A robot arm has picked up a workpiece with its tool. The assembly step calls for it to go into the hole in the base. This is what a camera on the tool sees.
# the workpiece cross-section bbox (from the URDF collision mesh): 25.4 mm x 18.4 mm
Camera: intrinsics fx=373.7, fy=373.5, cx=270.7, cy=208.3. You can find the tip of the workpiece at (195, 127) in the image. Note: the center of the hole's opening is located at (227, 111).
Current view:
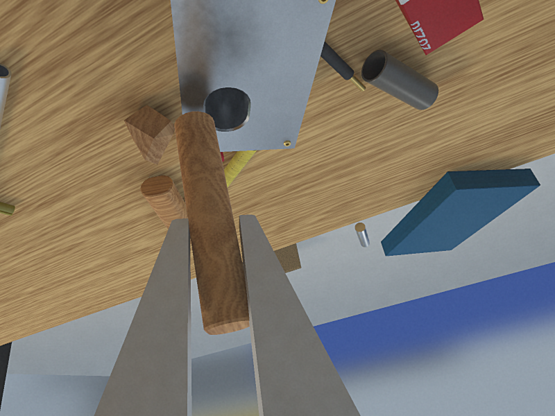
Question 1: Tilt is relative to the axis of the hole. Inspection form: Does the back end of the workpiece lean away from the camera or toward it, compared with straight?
The back end leans 5° away from the camera.
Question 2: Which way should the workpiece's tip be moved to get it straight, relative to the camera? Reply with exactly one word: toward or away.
away
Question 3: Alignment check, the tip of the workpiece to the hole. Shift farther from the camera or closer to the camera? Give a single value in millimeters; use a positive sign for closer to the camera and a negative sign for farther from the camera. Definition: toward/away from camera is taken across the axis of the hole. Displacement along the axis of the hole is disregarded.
-2.6
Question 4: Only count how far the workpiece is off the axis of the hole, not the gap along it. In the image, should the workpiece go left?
No
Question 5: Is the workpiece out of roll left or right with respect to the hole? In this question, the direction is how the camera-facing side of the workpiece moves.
left
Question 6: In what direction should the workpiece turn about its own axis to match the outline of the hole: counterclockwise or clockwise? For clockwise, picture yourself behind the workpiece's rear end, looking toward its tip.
clockwise
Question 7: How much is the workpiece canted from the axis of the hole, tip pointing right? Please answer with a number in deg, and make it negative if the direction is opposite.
-4
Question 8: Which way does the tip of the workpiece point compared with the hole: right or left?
Left
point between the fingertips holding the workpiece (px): (214, 221)
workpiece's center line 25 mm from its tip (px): (203, 172)
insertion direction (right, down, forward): [-0.16, -0.86, 0.49]
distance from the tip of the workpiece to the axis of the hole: 16.5 mm
